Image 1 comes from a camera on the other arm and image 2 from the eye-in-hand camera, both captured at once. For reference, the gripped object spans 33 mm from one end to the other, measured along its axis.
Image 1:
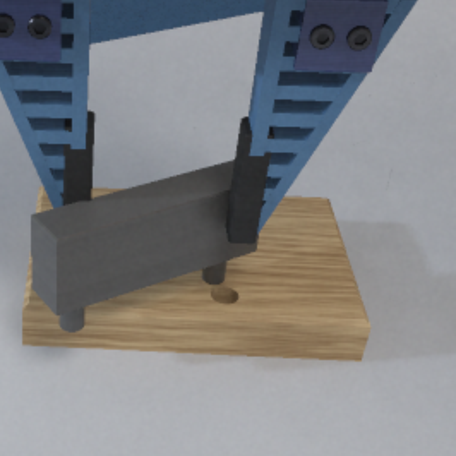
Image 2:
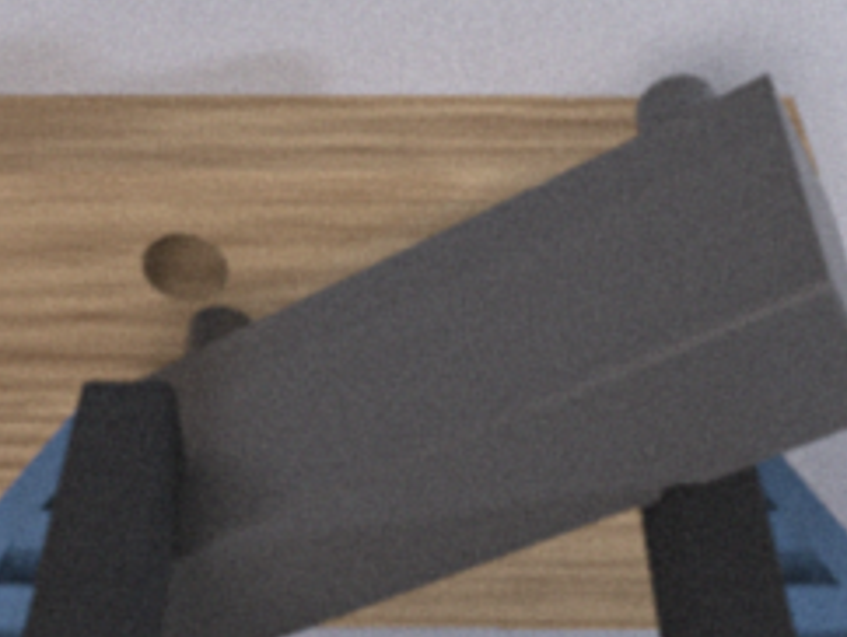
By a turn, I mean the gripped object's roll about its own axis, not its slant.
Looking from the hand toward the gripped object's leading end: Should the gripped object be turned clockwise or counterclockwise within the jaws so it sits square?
clockwise

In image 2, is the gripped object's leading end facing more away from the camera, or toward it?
away

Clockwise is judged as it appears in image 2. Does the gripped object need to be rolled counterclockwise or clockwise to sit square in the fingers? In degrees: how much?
clockwise, 32°

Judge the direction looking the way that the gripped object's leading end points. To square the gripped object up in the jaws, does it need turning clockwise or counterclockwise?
clockwise

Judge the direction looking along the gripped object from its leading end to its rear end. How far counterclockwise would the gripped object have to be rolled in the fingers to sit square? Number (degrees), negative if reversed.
32
